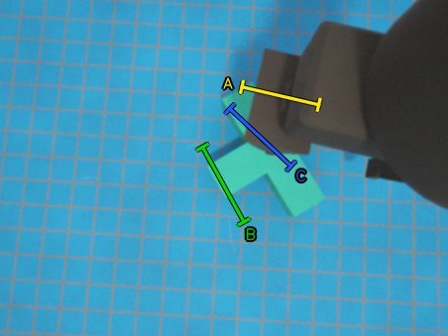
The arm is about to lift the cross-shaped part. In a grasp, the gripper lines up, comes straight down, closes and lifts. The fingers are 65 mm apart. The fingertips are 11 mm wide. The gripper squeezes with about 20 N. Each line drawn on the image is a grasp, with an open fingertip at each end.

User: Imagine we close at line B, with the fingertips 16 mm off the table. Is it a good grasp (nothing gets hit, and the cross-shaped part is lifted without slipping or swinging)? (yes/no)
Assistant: yes
